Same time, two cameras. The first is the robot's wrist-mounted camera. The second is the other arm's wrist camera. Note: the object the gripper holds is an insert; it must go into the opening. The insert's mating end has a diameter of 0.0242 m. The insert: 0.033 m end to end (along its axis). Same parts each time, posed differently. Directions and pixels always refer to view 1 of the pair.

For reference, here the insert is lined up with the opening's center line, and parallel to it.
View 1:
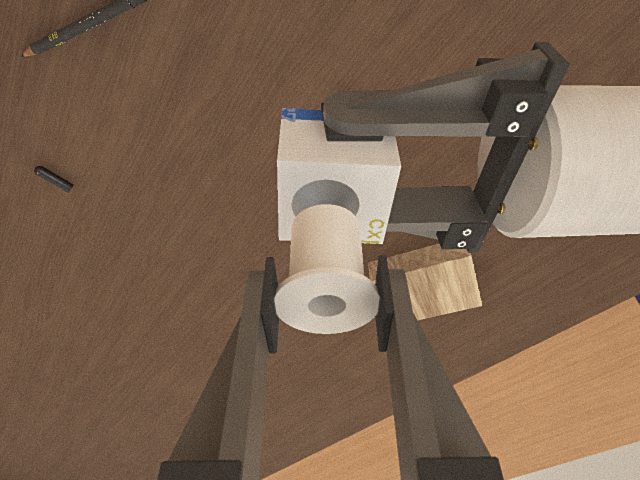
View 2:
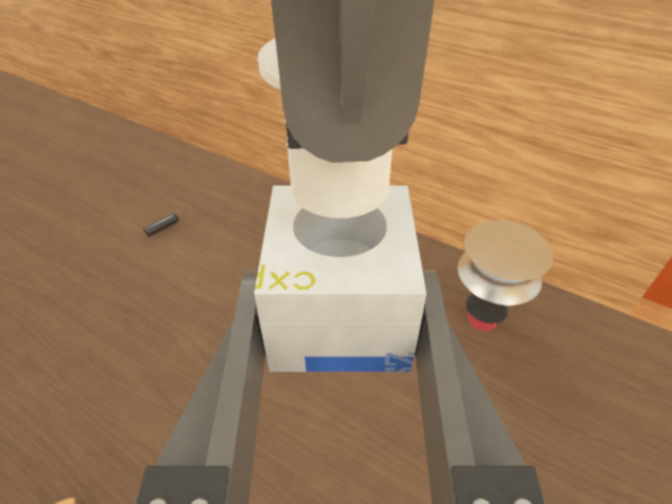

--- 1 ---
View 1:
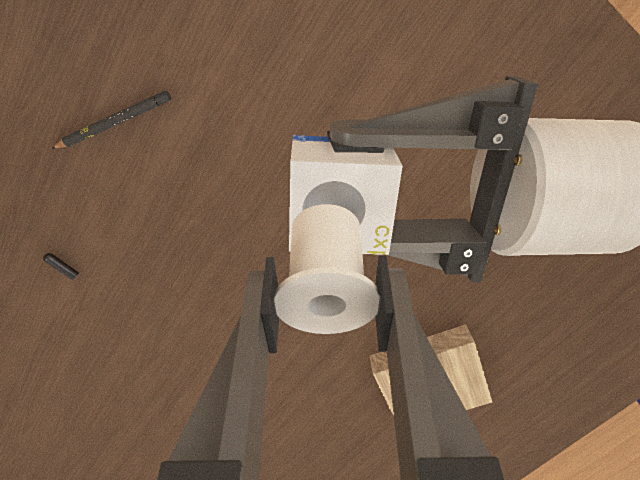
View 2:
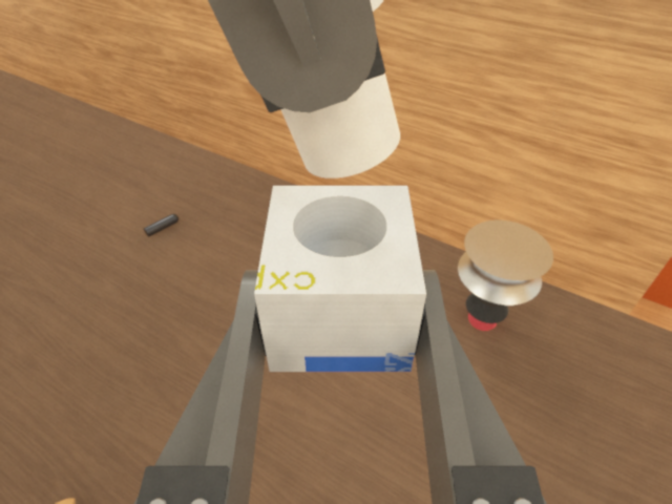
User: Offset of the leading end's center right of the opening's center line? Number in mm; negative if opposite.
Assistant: -3.7
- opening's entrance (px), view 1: (333, 210)
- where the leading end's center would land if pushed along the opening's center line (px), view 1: (324, 204)
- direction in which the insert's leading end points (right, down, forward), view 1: [-0.01, -0.75, 0.66]
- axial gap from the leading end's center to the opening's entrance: 21.1 mm

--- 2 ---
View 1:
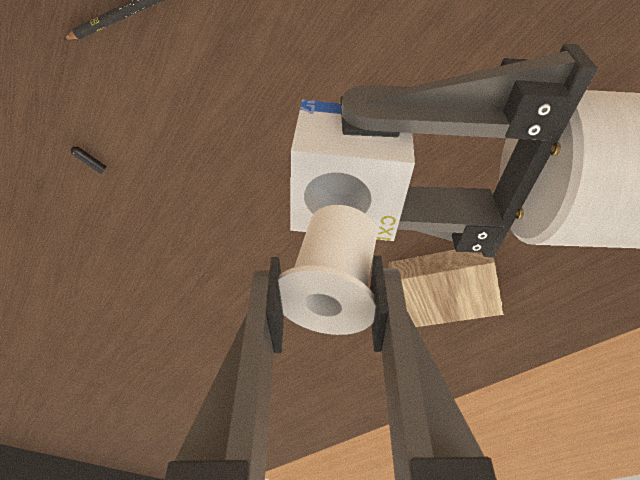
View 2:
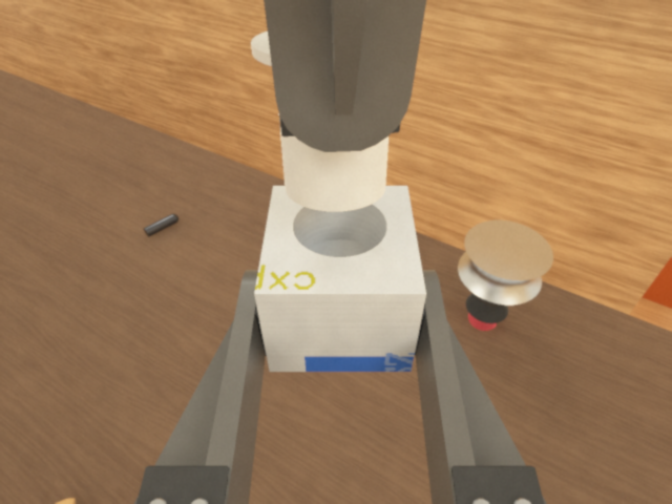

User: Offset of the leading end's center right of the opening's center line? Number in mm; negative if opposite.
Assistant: 2.9
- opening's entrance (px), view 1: (337, 199)
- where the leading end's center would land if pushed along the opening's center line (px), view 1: (345, 202)
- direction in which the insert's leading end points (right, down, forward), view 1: [0.21, -0.73, 0.65]
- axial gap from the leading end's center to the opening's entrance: 14.7 mm

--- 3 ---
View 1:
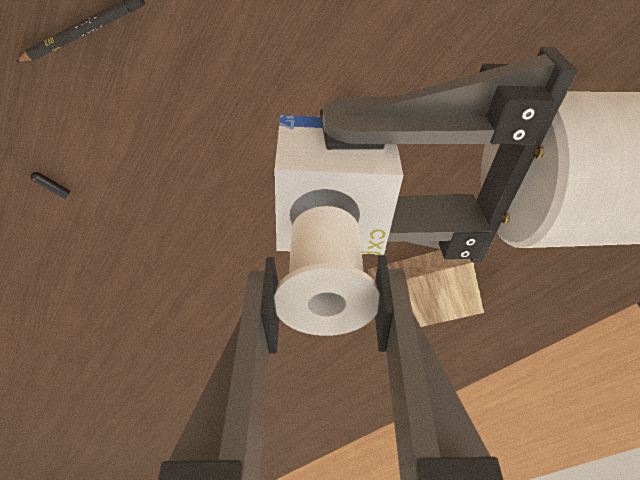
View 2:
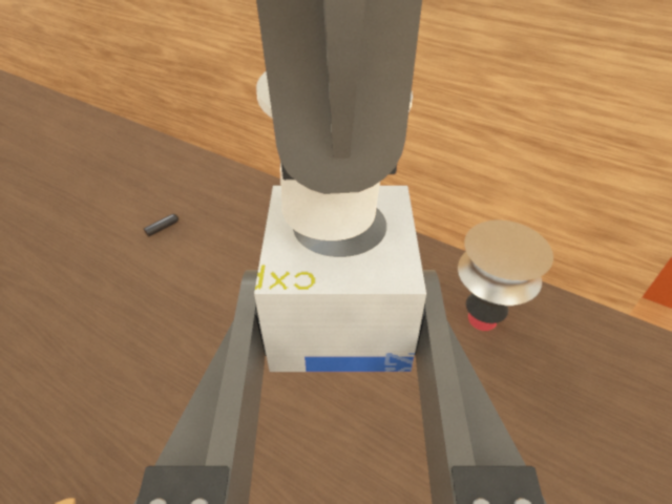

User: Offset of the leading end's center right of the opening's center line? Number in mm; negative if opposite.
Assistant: 0.1
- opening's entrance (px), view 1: (324, 216)
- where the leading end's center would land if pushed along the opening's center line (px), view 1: (325, 221)
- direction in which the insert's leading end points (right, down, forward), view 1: [-0.02, -0.70, 0.71]
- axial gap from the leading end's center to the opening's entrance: 5.5 mm

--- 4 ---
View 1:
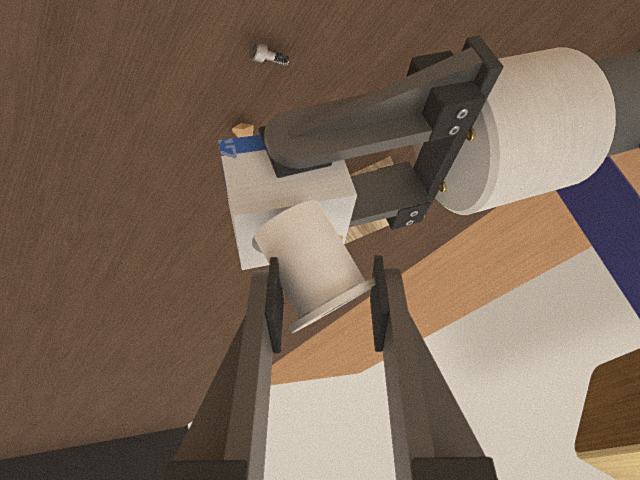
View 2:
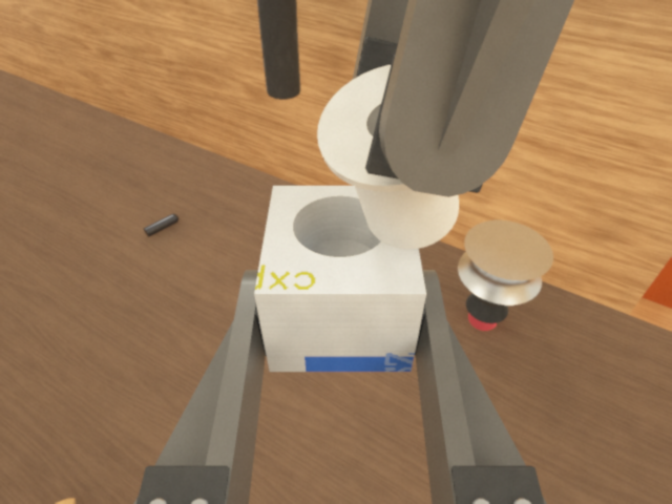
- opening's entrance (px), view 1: (285, 237)
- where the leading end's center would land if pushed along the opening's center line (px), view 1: (284, 209)
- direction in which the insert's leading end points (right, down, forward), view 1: [-0.50, -0.85, 0.16]
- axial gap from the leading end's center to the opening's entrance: 4.6 mm
